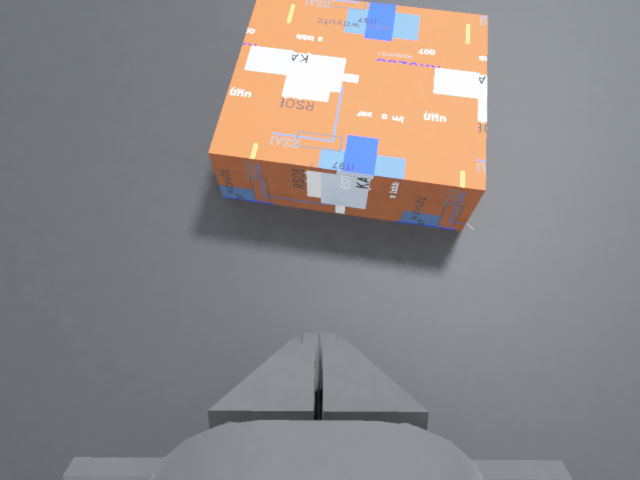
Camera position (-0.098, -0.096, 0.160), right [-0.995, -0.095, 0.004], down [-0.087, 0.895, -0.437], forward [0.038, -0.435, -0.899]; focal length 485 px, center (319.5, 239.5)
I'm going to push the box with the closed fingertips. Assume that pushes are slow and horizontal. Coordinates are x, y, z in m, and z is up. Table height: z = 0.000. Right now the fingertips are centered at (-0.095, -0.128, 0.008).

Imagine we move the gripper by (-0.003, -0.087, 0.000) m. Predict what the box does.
It slides along with almost no turn.

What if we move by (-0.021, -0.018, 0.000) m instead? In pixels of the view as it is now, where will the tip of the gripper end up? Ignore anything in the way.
(388, 311)
